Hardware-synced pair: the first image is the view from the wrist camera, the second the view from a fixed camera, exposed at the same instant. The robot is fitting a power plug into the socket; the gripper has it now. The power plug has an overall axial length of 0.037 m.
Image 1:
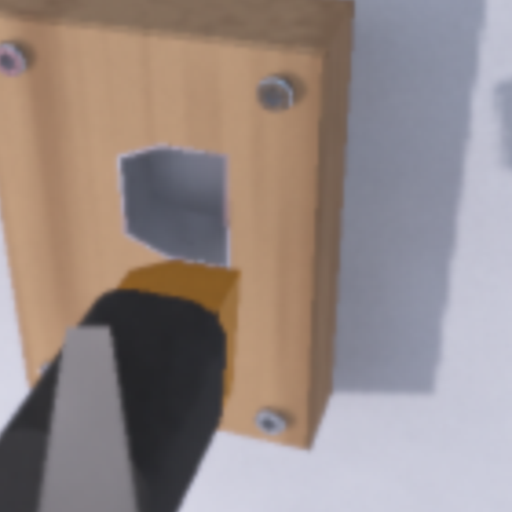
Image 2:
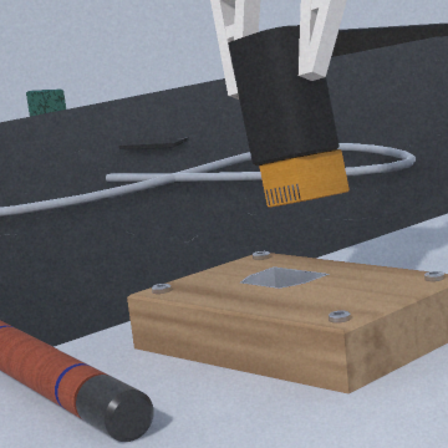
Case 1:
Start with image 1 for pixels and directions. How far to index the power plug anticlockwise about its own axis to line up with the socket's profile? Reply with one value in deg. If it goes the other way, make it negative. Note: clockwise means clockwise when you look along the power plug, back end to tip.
1

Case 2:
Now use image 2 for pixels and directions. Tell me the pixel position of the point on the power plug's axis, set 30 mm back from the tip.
(278, 68)

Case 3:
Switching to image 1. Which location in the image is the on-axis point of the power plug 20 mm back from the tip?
(127, 415)

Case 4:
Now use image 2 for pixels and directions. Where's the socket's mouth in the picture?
(280, 277)

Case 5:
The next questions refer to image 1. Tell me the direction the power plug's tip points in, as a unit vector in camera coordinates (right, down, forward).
[0.34, -0.48, 0.81]

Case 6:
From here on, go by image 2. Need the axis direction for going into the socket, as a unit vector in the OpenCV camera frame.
[0.07, 0.96, 0.27]

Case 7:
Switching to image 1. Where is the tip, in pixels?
(182, 321)

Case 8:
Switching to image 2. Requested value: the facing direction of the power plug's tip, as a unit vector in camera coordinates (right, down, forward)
[0.19, 0.97, 0.11]

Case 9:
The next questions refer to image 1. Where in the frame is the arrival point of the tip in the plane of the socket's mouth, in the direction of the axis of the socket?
(226, 235)

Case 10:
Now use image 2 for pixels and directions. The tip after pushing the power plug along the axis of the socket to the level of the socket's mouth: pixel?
(311, 272)

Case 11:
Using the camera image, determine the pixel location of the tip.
(304, 200)

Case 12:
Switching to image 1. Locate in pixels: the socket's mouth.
(173, 204)

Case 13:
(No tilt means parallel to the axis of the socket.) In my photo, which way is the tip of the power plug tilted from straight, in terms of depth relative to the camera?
Away from the camera

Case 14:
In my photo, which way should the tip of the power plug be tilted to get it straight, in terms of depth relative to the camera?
Toward the camera

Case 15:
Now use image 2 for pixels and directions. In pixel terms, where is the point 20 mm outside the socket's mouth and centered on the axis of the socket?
(272, 191)

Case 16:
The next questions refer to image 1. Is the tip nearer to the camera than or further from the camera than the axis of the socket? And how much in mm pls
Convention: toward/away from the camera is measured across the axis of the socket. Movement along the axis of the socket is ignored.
further, 0.3 mm
